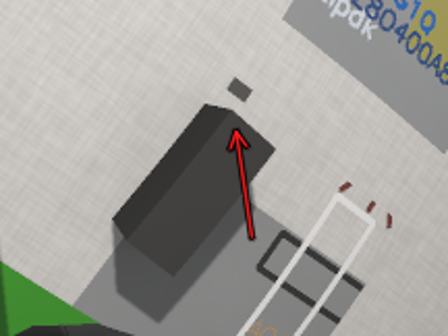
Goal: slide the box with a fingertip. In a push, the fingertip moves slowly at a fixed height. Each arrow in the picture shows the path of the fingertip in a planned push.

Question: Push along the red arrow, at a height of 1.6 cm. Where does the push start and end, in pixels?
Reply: From (252, 237) to (236, 131)

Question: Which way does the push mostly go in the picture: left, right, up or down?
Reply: up

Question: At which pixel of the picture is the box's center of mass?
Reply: (191, 186)

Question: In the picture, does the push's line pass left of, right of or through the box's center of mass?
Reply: Right of it

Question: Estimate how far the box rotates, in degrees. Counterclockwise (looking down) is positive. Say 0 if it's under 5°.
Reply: 33
